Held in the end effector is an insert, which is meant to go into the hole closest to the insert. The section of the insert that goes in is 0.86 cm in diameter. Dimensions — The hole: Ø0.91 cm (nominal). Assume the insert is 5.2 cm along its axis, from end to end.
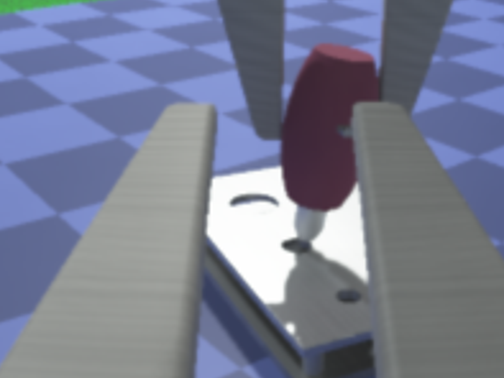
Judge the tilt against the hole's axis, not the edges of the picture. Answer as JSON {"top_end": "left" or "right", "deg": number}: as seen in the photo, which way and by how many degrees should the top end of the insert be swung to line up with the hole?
{"top_end": "left", "deg": 9.1}
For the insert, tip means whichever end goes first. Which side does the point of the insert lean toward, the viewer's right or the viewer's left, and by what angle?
The viewer's left, 9.1°
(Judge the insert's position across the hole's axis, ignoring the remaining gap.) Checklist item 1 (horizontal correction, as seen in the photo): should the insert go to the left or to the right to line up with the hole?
Left
